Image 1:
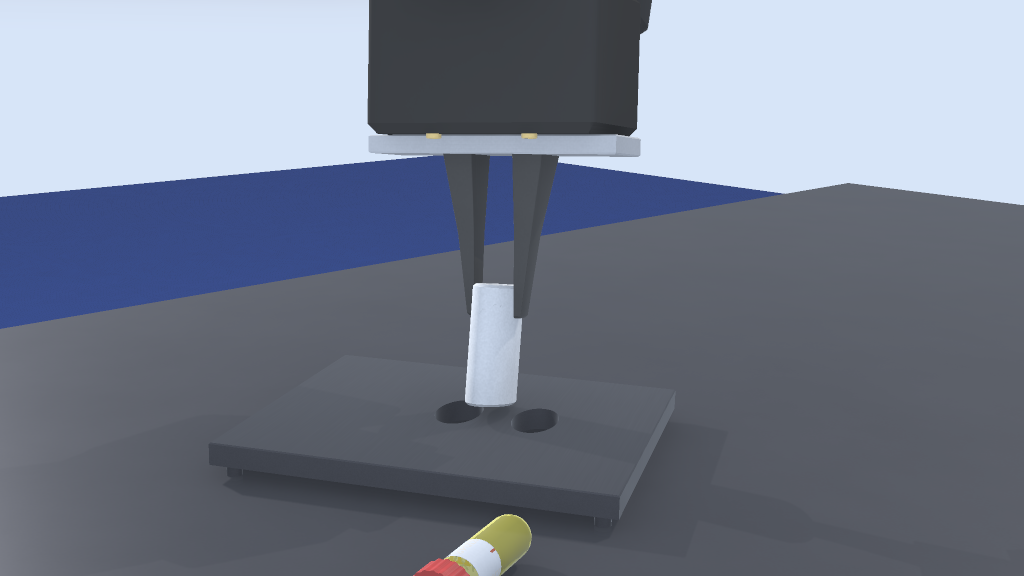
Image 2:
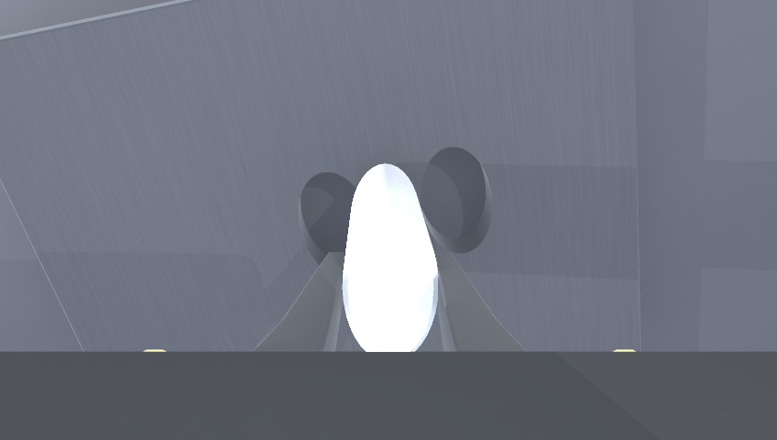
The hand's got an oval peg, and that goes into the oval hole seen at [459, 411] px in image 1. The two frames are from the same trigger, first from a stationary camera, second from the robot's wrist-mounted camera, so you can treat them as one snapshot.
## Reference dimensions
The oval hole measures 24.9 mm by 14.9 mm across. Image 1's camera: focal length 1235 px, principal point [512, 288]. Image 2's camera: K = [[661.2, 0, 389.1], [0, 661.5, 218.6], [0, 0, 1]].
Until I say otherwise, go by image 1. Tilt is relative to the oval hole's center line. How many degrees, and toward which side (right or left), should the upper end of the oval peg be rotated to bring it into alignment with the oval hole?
3° to the left

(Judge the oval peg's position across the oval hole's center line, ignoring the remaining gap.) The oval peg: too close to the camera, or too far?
Too close

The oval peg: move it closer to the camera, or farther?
Farther

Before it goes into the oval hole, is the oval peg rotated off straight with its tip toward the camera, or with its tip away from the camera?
It's rotated with its tip toward the camera.

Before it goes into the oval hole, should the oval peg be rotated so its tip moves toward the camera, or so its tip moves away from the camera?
It should be rotated so its tip moves away from the camera.

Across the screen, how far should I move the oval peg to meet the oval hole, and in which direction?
10.3 mm to the left
